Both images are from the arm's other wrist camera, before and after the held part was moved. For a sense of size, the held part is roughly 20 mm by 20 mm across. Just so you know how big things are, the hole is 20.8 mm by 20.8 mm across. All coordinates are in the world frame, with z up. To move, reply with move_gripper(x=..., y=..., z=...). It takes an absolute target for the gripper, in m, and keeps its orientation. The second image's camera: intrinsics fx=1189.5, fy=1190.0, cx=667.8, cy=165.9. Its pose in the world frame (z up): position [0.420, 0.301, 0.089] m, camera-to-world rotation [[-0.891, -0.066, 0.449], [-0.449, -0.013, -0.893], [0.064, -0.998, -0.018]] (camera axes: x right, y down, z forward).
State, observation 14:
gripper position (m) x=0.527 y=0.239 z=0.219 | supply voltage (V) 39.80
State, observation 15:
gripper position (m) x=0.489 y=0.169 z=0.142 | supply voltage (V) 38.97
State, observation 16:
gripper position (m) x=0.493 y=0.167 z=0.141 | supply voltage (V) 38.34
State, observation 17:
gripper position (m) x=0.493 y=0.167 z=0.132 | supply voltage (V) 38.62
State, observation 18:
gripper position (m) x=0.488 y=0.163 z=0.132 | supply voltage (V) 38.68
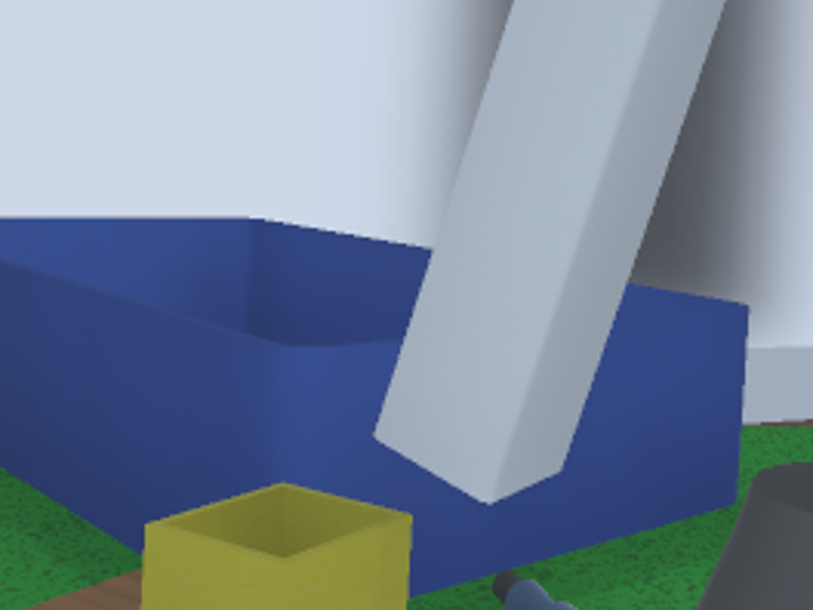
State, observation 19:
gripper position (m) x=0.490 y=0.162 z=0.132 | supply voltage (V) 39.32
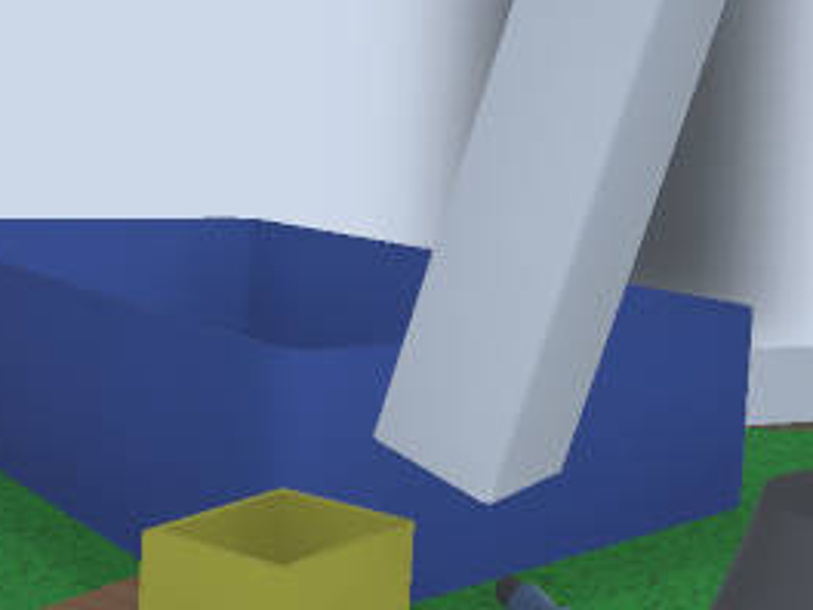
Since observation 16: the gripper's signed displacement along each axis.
x=-0.003 y=-0.005 z=-0.009

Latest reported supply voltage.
39.32 V
